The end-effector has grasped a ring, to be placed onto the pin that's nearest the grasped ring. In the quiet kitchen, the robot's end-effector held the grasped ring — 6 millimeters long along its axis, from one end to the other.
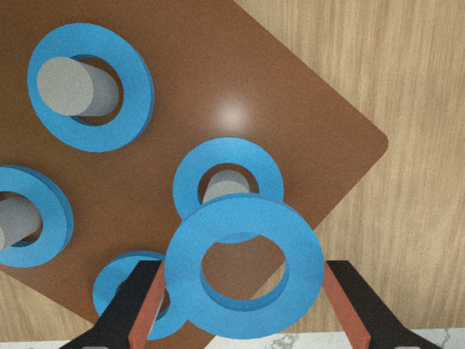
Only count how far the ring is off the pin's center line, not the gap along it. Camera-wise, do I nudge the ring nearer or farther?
nearer

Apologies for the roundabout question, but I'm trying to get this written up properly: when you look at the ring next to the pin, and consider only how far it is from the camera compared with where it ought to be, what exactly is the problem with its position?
It's too far from the camera

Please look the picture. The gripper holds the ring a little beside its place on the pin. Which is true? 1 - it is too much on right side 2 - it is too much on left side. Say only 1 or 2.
1

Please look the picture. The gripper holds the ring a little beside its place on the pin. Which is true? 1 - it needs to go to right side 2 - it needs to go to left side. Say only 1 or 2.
2

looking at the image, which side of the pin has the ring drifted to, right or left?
right
